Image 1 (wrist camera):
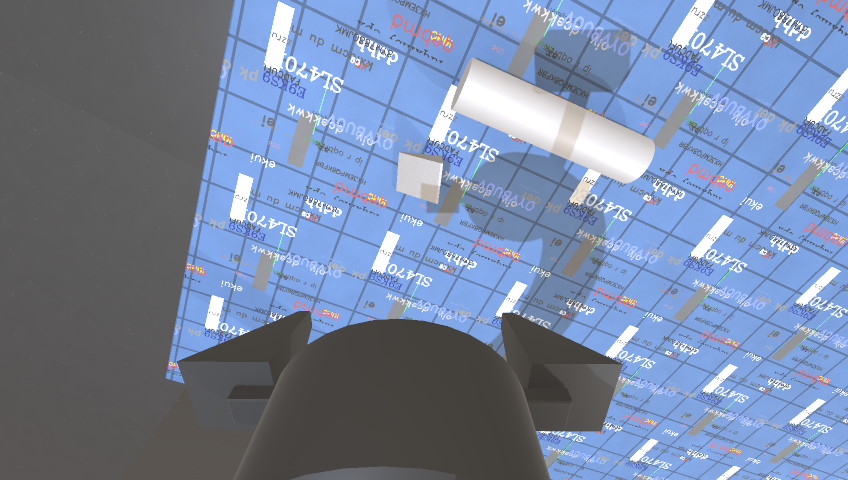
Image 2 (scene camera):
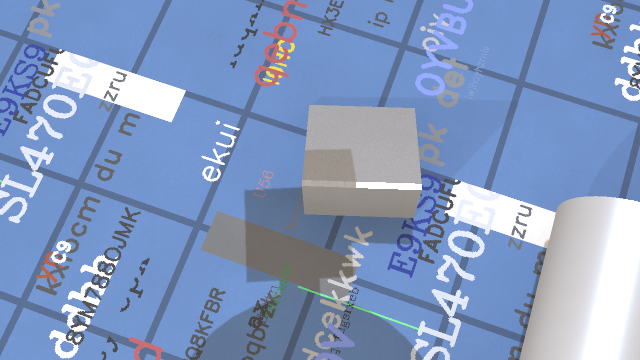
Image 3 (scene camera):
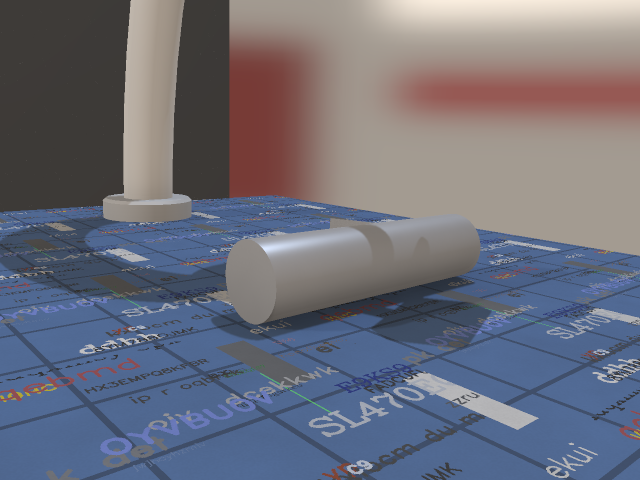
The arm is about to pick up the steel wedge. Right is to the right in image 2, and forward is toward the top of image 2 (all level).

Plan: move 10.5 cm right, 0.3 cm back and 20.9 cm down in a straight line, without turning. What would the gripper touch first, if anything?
The steel rod
